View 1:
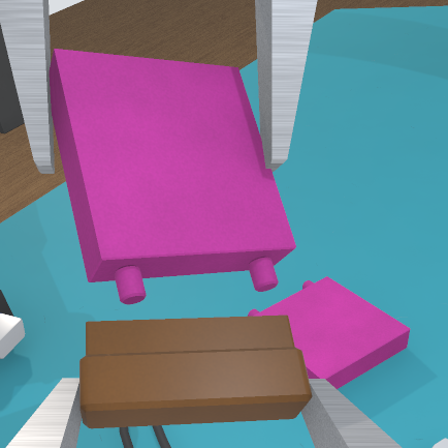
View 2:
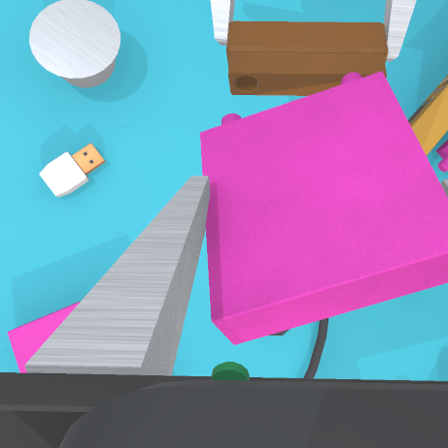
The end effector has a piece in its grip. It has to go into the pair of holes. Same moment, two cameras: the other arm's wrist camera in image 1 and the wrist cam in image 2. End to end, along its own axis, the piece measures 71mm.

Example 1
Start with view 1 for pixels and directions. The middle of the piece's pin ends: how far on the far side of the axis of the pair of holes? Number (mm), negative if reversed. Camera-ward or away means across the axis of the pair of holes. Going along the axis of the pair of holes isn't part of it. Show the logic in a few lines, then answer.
View 1: leading end at (204, 293), pair of holes at (186, 329)
View 2: leading end at (290, 100), pair of holes at (306, 85)
Let g be the gap along the axis, d the offset away from view 1's camera, and s the offset to the right in view 1
s ≈ 5.9 mm
In view 1 it looks 9.0 mm out along the axis: 0.87 g - 0.49 d + 0.01 s = 9.0
In view 2 it looks 4.7 mm out along the axis: 0.77 g + 0.62 d - 0.15 s = 4.7
Solving: g = 9.0 mm, d = -2.2 mm
Final answer: -2.2
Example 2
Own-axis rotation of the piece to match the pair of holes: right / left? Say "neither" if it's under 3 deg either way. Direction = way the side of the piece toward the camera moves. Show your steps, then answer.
Across its leading end, its midline runs from (121, 301) to (276, 286)
Matched to the pair of holes, that would run from (117, 310) to (286, 277)
So it's rolled about 16° right
Final answer: Left
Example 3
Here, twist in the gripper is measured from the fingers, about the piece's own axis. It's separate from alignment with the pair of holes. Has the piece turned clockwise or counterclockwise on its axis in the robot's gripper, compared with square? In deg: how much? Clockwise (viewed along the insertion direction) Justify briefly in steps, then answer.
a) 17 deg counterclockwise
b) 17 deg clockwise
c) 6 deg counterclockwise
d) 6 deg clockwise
Across its leading end, its midline runs from (121, 301) to (276, 286)
Square in the fingers, that would run from (117, 311) to (287, 276)
So it's rolled about 17° counterclockwise
Final answer: a
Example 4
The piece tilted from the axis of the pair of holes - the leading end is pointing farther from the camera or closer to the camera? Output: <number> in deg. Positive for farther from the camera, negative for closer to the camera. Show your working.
Leading end at (204, 293)
50 mm back along its center line: (160, 134)
If it were straight, that would be at (186, 159)
The difference has a component of 33.0 px closer to the camera
At about 2.64 px/mm, that's 33.0 / 2.64 = 12.5 mm
Its rear end leans asin(12.5 / 50) = 14° that way, so its leading end points farther from the camera
Final answer: 14
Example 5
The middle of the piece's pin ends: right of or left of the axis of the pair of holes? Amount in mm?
Right, 5.9 mm
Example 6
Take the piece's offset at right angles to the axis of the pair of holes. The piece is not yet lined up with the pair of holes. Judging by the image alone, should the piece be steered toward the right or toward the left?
Toward the left
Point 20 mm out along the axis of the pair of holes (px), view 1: (179, 267)
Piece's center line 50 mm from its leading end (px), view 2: (324, 224)
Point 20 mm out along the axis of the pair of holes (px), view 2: (307, 134)
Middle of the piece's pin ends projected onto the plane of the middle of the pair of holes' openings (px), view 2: (290, 78)
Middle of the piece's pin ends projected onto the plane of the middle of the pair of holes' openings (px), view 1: (208, 322)
